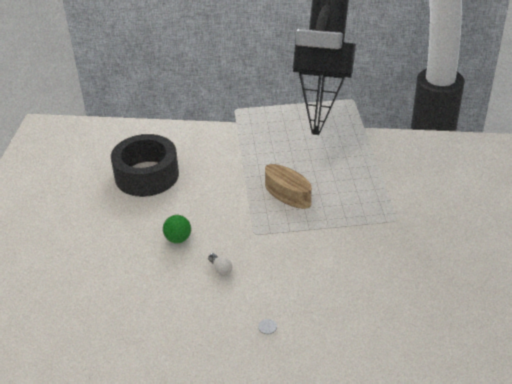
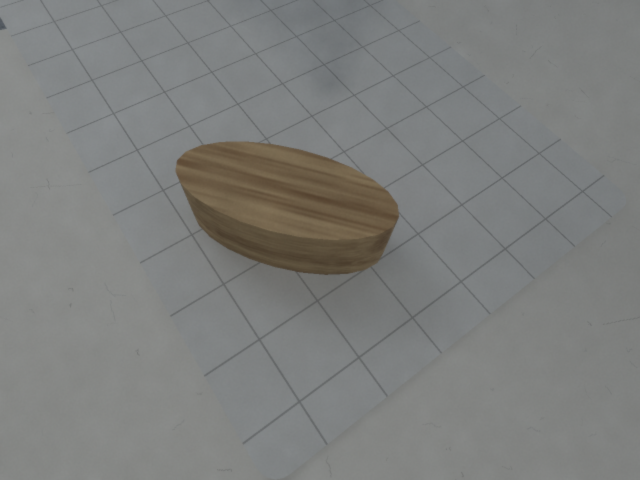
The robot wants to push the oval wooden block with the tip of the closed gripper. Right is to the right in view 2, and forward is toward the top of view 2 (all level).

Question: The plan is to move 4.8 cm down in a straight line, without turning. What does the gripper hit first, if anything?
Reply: Nothing
